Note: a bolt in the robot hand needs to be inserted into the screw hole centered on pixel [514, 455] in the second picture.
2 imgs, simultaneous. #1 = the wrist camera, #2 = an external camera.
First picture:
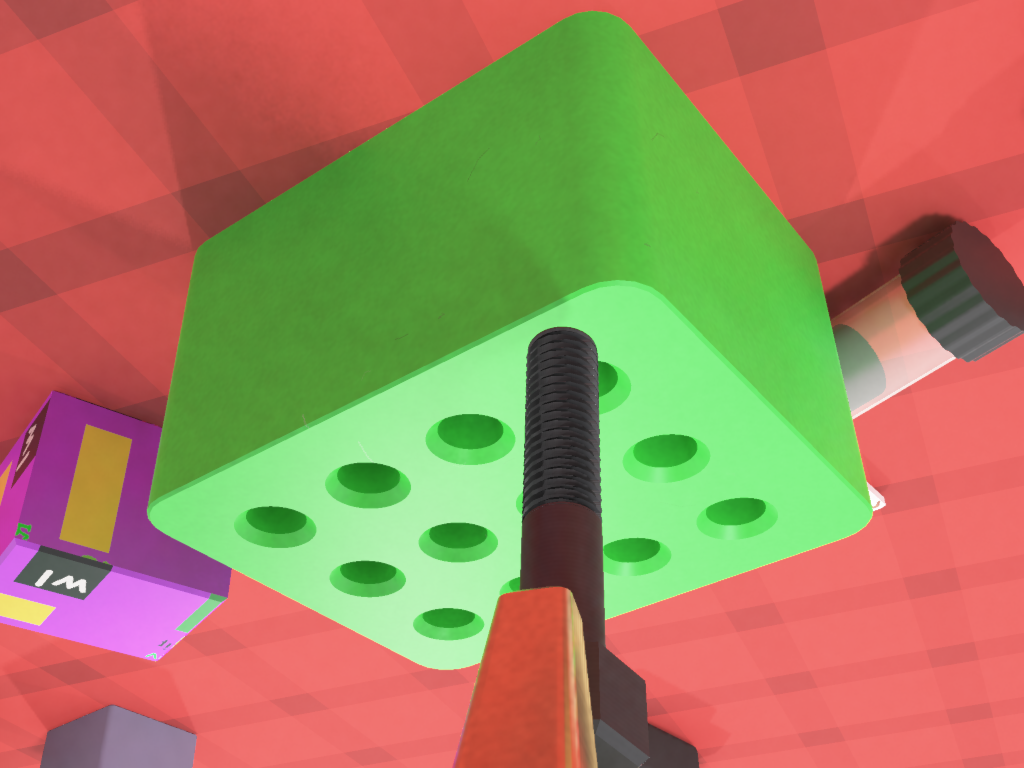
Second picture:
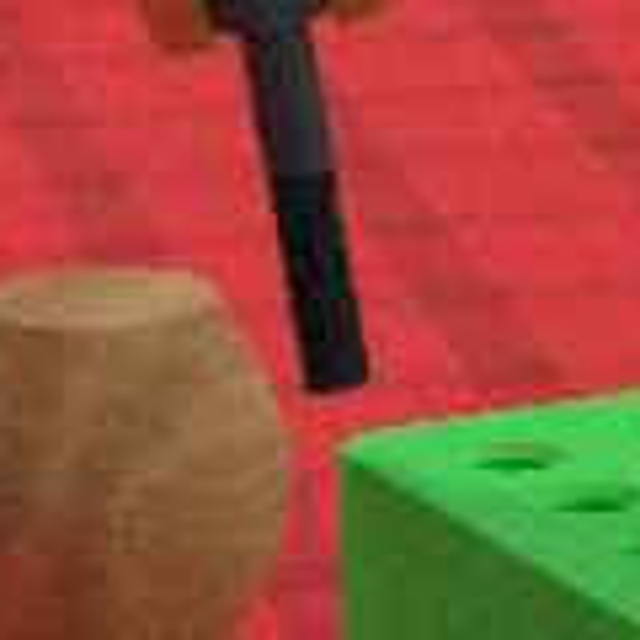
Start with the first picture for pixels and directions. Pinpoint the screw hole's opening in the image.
(583, 389)
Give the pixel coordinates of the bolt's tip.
(562, 350)
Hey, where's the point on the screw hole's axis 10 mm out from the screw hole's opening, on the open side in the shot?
(589, 478)
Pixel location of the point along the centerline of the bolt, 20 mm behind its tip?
(561, 543)
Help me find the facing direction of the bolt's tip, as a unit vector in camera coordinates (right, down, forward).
[0.03, -0.70, 0.71]
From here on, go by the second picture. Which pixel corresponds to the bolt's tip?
(337, 383)
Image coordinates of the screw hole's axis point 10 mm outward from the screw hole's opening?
(512, 338)
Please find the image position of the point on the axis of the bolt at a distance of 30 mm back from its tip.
(275, 33)
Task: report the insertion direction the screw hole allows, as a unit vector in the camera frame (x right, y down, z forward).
[0.07, 0.95, 0.30]
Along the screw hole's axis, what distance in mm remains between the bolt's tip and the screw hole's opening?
6 mm
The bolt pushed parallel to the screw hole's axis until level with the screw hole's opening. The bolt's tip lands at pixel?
(339, 459)
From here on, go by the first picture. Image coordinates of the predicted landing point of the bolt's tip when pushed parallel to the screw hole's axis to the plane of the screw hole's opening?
(559, 292)
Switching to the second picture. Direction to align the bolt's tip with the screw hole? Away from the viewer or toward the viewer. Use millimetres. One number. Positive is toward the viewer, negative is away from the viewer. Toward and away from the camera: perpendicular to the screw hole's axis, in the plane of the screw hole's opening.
0
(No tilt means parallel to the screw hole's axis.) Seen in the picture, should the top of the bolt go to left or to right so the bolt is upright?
right
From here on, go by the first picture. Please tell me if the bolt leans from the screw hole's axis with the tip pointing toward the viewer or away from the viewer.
Away
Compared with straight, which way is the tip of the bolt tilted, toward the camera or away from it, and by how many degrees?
Away from the camera, 8°
